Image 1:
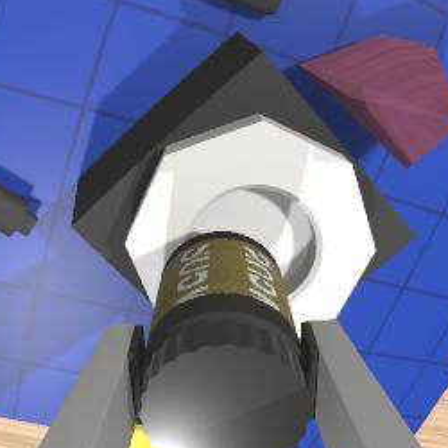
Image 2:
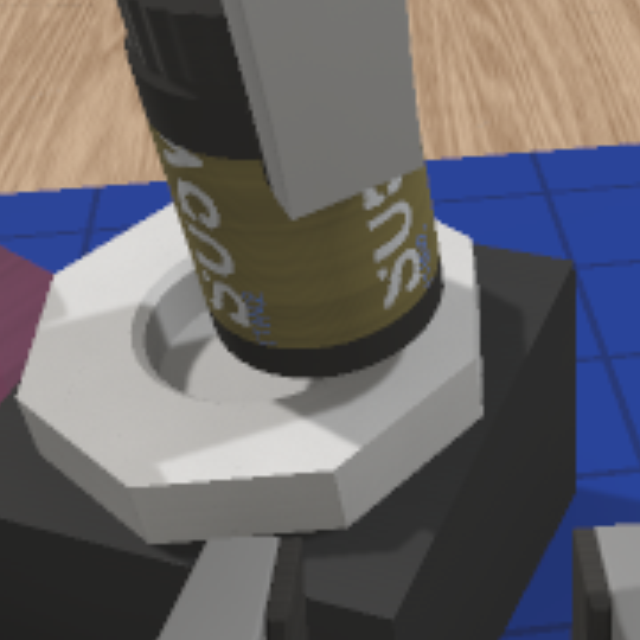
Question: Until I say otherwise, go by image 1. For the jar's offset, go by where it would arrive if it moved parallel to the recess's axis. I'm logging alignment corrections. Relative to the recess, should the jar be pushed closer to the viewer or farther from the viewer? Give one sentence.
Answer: It should be pushed closer to the viewer.

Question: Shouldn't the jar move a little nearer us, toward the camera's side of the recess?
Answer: Yes

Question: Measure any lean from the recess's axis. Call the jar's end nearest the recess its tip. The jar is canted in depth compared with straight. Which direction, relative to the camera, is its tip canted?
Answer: Away from the camera

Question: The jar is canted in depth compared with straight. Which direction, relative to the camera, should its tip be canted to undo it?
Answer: Toward the camera

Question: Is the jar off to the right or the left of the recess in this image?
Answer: The left

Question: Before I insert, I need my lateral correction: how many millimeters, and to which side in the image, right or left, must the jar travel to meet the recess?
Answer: 13.6 mm, right

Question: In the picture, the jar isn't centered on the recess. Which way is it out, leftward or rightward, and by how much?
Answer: Leftward, 13.6 mm

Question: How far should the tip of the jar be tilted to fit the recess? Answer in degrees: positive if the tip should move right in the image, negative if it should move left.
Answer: -2.0°
